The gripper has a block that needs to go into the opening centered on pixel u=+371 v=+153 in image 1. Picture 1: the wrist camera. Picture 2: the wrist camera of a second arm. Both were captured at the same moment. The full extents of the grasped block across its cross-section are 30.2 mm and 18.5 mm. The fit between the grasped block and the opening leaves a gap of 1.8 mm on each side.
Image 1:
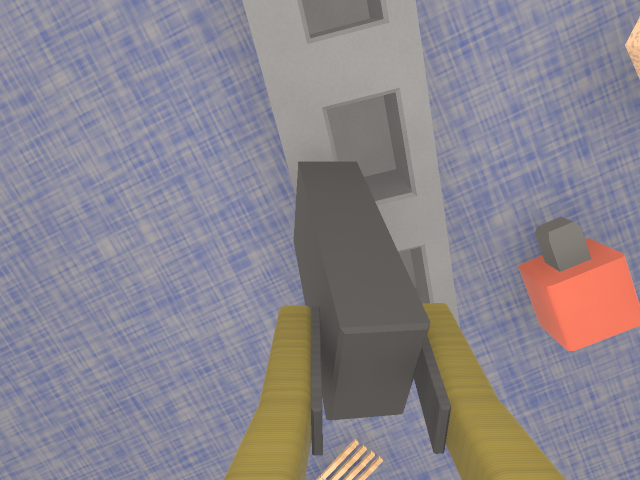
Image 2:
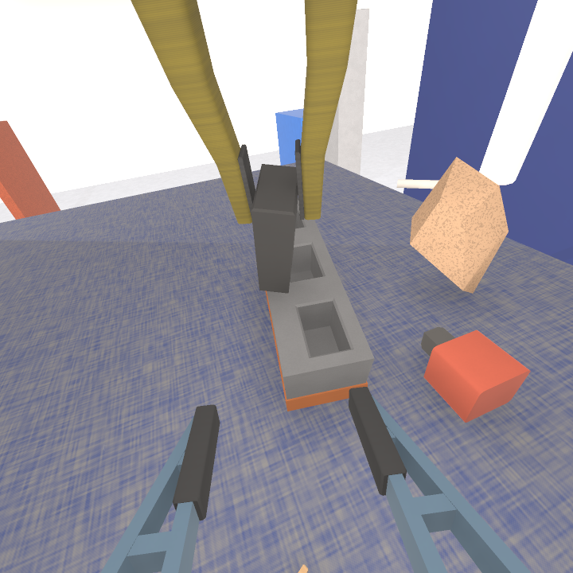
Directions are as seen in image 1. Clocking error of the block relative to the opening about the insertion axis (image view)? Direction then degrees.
CW 17 deg
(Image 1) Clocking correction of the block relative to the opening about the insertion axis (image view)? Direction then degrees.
CCW 17 deg
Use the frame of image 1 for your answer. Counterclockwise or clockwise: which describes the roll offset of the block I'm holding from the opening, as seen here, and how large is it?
Clockwise, 17°.
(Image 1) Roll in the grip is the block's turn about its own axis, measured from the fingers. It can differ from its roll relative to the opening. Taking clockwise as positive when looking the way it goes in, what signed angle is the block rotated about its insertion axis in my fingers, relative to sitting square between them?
5°
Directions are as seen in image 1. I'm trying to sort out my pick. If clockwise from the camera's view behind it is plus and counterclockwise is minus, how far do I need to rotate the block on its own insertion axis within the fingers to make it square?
-5°
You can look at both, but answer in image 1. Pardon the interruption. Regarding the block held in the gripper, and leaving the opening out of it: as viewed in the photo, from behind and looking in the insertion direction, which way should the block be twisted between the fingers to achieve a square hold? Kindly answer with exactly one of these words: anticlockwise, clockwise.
anticlockwise
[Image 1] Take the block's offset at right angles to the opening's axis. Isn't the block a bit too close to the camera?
No
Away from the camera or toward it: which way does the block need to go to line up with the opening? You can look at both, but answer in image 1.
toward
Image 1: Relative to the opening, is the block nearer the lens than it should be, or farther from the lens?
Farther
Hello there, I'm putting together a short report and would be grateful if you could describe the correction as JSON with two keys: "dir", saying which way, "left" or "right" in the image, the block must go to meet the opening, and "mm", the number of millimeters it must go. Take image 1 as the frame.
{"dir": "right", "mm": 19.9}
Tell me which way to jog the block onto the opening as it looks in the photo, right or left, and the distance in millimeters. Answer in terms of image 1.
Right, 19.9 millimeters
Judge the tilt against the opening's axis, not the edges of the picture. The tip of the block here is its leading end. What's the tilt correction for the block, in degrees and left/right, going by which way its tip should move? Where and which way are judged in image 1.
2° right
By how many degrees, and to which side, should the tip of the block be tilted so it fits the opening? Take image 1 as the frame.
2° to the right
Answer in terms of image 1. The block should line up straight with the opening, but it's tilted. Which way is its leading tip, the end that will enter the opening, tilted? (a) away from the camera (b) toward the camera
b
